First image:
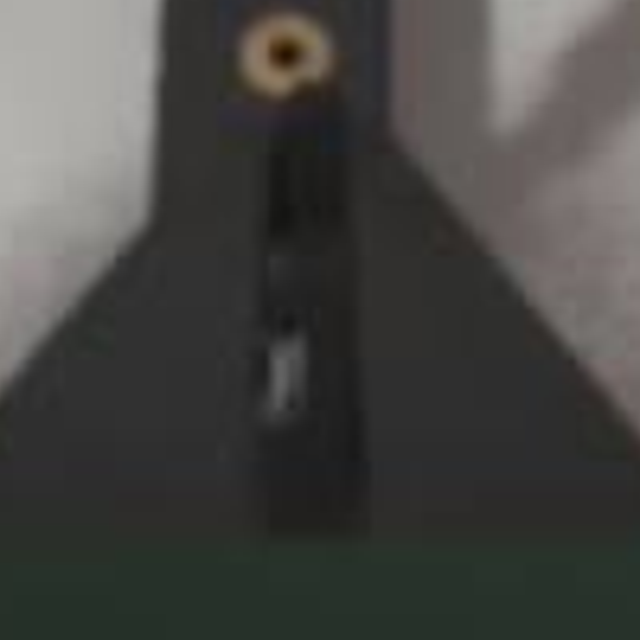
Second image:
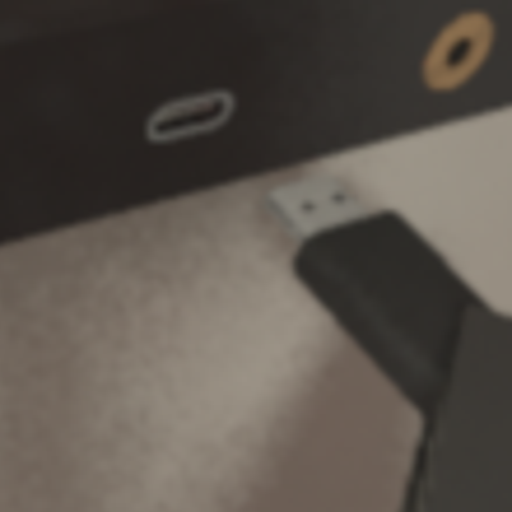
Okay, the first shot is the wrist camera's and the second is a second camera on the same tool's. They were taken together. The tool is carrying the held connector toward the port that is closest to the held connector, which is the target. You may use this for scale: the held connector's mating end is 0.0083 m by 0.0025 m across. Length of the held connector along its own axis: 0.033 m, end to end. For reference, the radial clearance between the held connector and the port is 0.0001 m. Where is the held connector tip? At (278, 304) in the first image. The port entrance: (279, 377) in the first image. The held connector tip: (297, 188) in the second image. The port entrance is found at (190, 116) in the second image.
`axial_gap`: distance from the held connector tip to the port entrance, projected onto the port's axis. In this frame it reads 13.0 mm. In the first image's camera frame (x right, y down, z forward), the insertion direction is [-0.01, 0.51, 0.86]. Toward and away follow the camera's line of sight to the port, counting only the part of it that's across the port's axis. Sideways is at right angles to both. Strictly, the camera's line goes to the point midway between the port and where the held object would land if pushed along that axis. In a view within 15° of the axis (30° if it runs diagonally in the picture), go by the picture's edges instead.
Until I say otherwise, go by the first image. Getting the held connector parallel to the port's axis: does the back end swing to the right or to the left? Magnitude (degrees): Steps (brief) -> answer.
Leading end at (278, 304)
30 mm back along its center line: (312, 164)
If it were straight, that would be at (275, 163)
The difference has a component of 36.8 px to the right
At about 12.38 px/mm, that's 36.8 / 12.38 = 3.0 mm
Its back end leans asin(3.0 / 30) = 6° that way, so its leading end points to the left
=> 6° left
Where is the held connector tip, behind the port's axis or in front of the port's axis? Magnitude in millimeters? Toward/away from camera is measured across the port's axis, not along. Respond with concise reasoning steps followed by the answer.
The first image: leading end at (278, 304), port at (279, 377)
The second image: leading end at (297, 188), port at (190, 116)
Let g be the gap along the axis, d the offset away from the first image's camera, and s the offset to the right in the first image
s ≈ 0.0 mm
In the first image it looks 6.8 mm out along the axis: 0.35 g + 0.94 d = 6.8
In the second image it looks 11.5 mm out along the axis: 0.81 g + 0.43 d + 0.41 s = 11.5
Solving: g = 12.9 mm, d = 2.4 mm
=> 2.4 mm behind
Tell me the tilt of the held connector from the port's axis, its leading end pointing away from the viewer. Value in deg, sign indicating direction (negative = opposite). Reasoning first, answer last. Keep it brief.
Leading end at (278, 304)
30 mm back along its center line: (312, 164)
If it were straight, that would be at (275, 163)
The difference has a component of 1.1 px toward the viewer
At about 11.11 px/mm, that's 1.1 / 11.11 = 0.1 mm
Its back end leans asin(0.1 / 30) = 0° that way
=> 0
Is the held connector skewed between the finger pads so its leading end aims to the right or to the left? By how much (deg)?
6° left
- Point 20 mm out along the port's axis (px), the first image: (278, 299)
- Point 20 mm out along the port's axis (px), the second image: (326, 240)
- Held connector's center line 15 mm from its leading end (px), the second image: (400, 299)
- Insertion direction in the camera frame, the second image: [-0.64, -0.55, 0.53]
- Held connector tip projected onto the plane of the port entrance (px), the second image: (210, 110)
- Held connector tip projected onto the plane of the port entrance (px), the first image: (278, 355)
